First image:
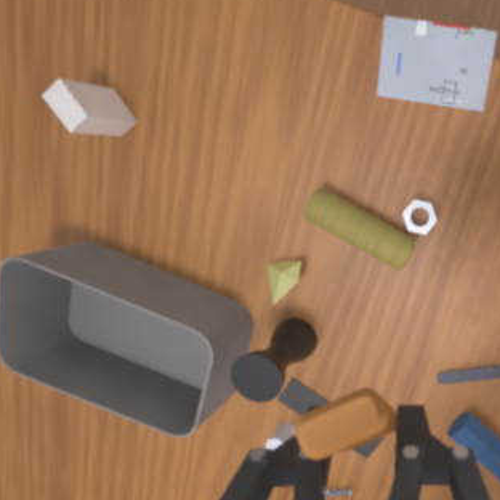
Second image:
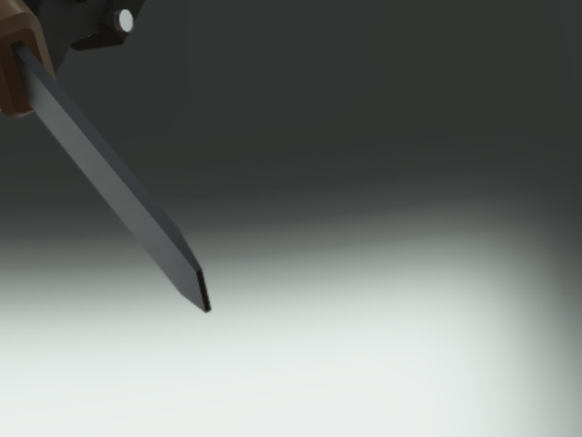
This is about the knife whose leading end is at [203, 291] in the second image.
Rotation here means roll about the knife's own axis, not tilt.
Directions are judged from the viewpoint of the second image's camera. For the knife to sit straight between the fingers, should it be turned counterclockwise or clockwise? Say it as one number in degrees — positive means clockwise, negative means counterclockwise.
-23.9
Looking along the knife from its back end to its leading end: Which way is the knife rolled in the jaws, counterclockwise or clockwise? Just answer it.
Counterclockwise
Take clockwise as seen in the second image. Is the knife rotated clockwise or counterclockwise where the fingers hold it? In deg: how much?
23.9° clockwise
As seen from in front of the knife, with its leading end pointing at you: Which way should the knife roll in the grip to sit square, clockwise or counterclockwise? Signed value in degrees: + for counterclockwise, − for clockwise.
23.9
